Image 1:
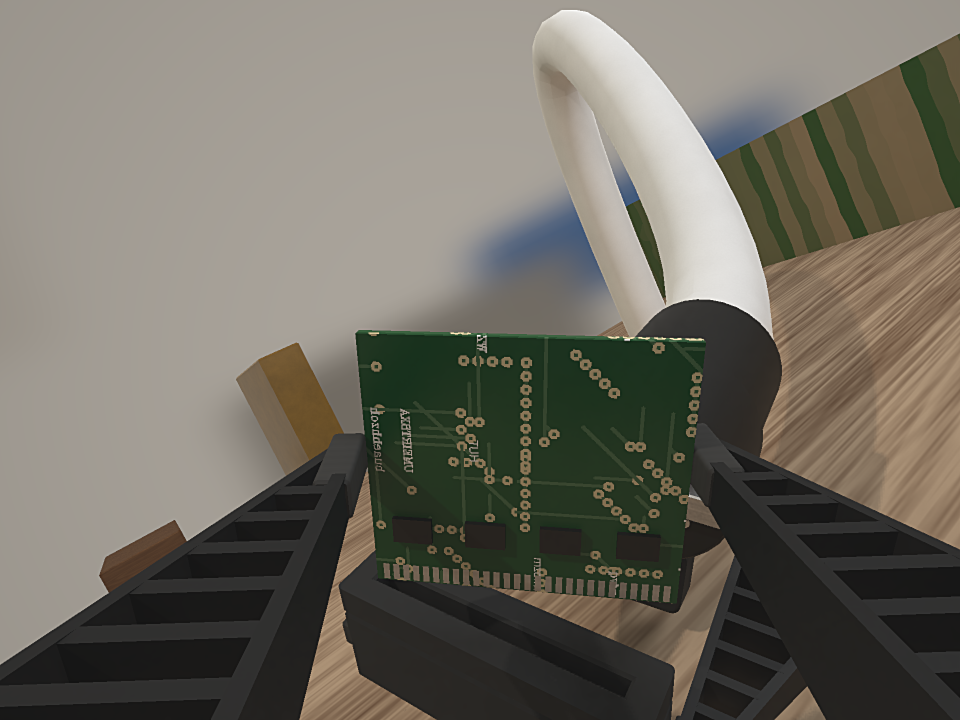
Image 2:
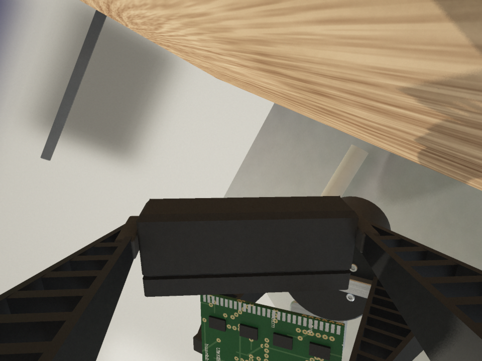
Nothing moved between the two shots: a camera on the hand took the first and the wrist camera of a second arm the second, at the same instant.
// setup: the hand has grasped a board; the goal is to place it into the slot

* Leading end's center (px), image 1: (522, 588)
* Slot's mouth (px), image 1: (489, 622)
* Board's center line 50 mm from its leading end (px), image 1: (523, 346)
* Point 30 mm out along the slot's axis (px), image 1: (477, 508)
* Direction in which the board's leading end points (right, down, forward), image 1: [0.02, 0.94, 0.34]
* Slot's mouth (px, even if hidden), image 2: (246, 278)
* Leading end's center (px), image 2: (266, 306)
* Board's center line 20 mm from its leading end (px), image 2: (265, 349)
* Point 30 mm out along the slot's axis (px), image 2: (245, 339)
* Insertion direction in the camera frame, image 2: [0.01, -0.94, -0.33]
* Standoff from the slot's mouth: 12 mm
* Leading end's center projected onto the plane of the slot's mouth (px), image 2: (268, 279)
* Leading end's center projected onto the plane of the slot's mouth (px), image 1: (525, 633)

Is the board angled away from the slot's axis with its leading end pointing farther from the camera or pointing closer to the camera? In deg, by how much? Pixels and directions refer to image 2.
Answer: Farther, 6.0 deg

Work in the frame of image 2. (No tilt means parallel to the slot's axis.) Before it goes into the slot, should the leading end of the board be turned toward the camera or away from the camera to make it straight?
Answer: toward

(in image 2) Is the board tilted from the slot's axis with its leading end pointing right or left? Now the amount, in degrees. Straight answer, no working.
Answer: Left, 1.0 deg

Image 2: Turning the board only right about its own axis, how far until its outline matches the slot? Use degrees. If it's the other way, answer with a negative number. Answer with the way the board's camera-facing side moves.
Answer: 24.7

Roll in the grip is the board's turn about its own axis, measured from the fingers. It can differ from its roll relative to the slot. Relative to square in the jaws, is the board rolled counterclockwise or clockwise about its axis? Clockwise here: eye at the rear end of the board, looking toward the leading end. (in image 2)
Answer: Clockwise

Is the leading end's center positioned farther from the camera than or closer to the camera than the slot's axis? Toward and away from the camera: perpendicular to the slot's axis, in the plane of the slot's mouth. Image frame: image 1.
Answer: Closer

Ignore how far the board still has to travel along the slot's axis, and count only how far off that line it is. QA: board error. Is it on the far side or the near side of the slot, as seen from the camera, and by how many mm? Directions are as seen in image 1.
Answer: Near side, 4 mm
